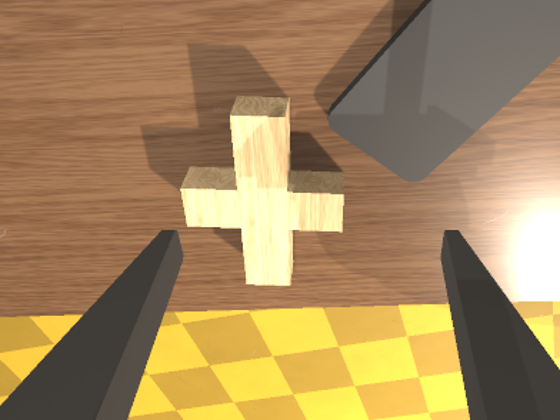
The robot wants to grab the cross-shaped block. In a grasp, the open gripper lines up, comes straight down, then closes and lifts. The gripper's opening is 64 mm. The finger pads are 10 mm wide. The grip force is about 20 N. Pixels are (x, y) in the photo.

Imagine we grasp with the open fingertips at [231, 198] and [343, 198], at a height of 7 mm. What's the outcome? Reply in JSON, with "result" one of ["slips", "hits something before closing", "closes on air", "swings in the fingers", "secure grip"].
{"result": "hits something before closing"}
